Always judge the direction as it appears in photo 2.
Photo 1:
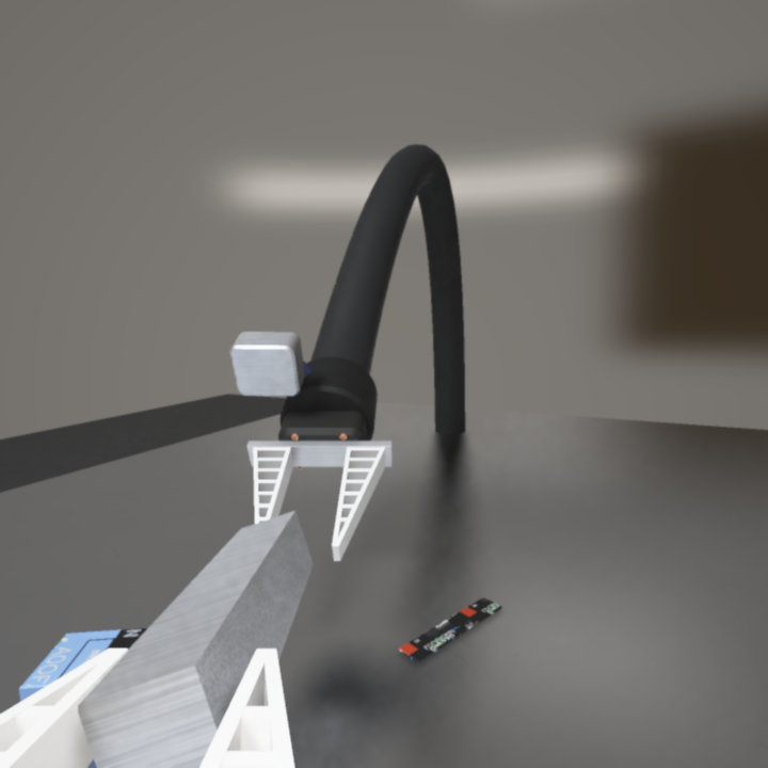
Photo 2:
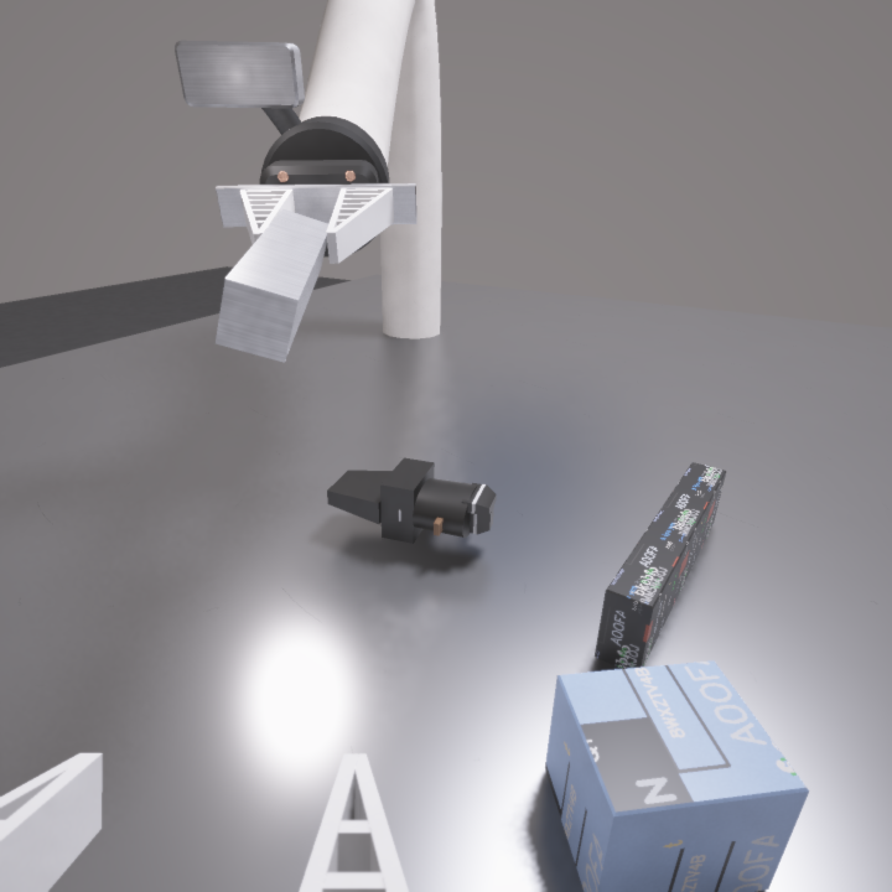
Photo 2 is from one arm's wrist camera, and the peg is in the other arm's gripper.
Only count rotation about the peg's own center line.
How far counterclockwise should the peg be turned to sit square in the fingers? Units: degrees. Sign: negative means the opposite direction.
19
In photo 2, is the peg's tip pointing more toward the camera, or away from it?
toward
